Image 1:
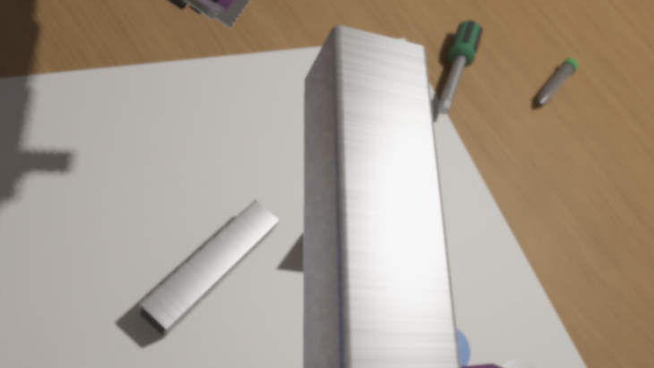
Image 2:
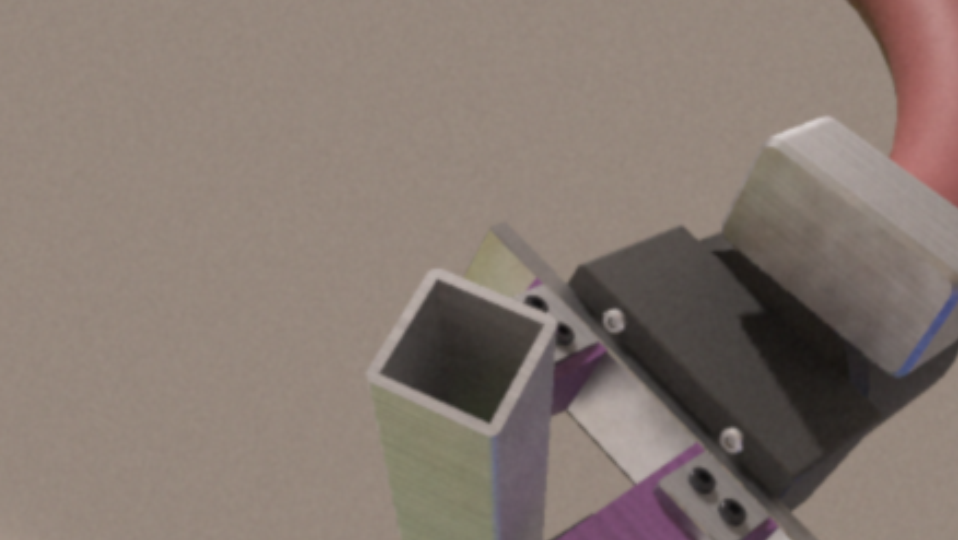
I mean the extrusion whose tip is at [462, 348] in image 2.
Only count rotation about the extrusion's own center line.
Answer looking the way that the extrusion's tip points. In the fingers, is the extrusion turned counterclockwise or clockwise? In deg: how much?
clockwise, 23°
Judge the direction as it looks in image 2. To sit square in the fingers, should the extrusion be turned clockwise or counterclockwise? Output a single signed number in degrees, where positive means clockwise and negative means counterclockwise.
23
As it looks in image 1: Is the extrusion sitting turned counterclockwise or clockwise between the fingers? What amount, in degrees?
clockwise, 23°
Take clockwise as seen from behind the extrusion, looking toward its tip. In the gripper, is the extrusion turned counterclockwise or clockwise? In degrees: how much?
clockwise, 23°
